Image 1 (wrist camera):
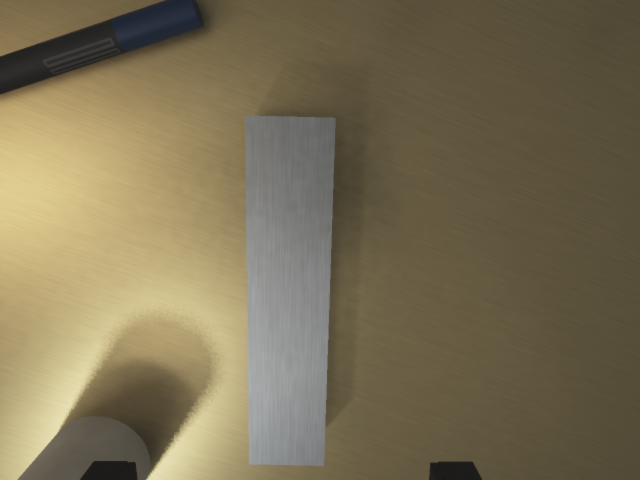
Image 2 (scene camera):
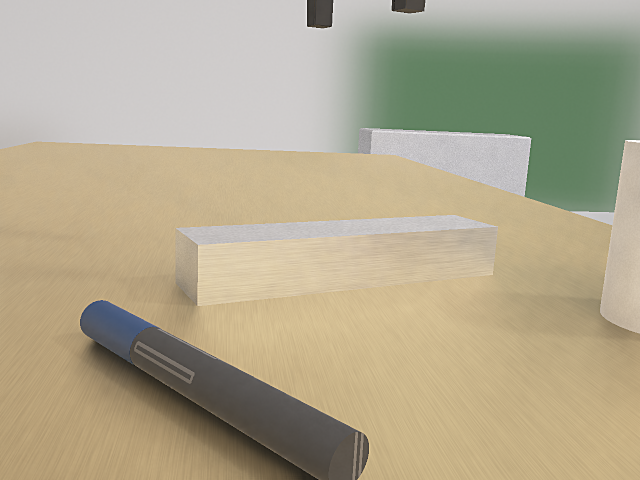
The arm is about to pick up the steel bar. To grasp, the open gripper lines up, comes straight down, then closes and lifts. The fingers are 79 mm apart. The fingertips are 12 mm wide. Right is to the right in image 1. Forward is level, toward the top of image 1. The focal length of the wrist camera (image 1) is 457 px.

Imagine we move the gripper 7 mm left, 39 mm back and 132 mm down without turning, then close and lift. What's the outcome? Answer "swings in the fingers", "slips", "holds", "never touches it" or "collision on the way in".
swings in the fingers

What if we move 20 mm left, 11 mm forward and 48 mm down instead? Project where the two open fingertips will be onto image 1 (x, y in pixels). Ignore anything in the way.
(129, 356) and (344, 356)
